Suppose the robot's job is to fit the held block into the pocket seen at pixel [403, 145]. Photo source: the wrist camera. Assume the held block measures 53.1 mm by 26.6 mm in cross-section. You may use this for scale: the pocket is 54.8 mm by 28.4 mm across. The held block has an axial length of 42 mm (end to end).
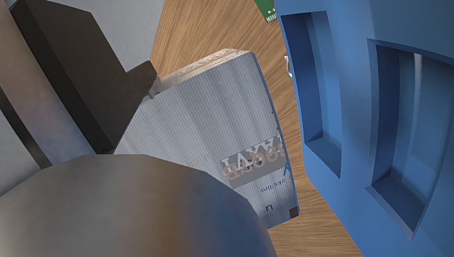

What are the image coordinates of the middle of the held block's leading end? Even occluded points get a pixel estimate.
(269, 129)
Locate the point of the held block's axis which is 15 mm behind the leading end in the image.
(226, 149)
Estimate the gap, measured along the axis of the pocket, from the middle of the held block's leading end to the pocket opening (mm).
38.1
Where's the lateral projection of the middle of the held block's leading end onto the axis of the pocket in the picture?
(304, 191)
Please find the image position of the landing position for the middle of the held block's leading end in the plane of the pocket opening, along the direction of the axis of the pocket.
(359, 98)
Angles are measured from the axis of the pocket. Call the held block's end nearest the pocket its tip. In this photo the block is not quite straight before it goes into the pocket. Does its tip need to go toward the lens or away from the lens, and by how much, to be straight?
Away from the lens, 4.2°
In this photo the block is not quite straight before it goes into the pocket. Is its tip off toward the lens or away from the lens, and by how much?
Toward the lens, 4.2°
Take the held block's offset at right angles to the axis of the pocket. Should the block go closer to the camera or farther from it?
Closer
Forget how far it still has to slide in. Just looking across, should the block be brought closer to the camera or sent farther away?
closer
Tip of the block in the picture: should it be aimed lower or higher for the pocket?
lower
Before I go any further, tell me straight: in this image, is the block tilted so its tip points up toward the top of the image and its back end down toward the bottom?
Yes
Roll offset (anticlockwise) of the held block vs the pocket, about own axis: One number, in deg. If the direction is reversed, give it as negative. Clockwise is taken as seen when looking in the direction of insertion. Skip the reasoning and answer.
1.4
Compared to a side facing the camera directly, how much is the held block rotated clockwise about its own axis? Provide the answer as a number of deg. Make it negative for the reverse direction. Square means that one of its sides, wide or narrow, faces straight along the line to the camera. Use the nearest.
28.4
